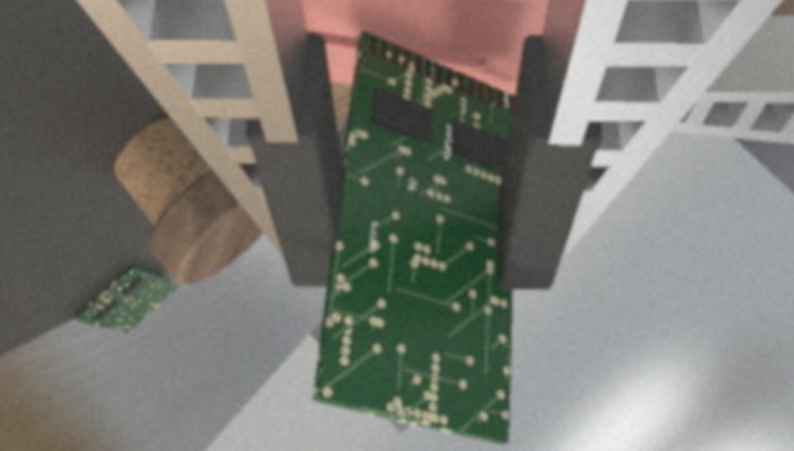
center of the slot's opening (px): [391, 49]
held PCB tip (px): [441, 66]
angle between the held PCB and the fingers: 90 degrees
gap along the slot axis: 1.8 mm
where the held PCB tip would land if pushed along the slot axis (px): [441, 56]
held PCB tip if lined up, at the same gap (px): [391, 58]
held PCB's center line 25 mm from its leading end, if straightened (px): [440, 205]
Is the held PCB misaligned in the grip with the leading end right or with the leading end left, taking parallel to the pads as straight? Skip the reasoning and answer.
right
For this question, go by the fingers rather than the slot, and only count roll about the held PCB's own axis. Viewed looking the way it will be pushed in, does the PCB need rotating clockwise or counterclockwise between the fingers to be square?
counterclockwise
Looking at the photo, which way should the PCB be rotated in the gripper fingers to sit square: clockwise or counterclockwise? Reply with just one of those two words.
counterclockwise
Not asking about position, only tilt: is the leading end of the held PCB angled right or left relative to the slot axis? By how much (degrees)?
3 degrees right
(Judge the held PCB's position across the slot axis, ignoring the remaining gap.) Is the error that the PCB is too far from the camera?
Yes
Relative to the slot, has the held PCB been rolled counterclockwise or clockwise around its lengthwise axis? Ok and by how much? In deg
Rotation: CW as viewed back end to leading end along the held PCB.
18 degrees clockwise
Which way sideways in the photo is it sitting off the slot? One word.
right
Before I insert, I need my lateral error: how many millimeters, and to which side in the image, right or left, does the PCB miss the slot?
8.0 mm, right
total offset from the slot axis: 8.2 mm
